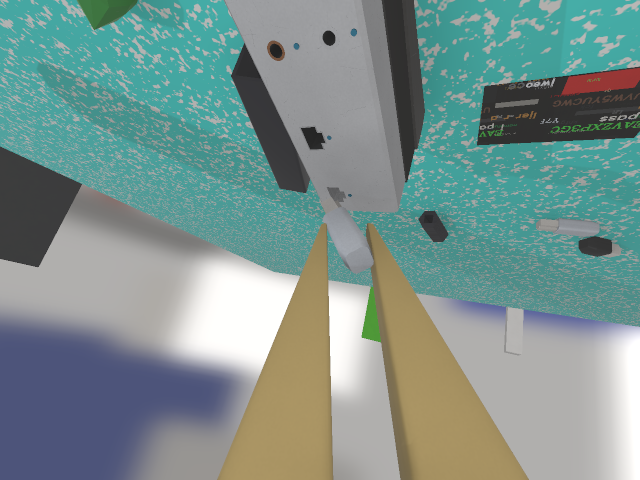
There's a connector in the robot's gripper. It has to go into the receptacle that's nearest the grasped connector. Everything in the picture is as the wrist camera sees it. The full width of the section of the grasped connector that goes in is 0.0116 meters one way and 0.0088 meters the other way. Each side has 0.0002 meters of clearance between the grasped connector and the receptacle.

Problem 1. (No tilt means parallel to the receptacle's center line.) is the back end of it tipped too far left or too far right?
right
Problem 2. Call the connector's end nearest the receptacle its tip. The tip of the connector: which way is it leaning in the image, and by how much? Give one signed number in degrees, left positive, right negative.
23°
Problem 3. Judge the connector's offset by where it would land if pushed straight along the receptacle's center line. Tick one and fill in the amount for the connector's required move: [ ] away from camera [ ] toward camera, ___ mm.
Away from camera, 1.5 mm
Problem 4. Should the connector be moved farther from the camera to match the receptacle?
Yes
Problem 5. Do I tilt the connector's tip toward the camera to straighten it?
Yes.
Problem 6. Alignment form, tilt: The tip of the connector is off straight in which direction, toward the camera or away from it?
The tip is off straight by 35° away from the camera.
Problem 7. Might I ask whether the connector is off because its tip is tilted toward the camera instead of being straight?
No
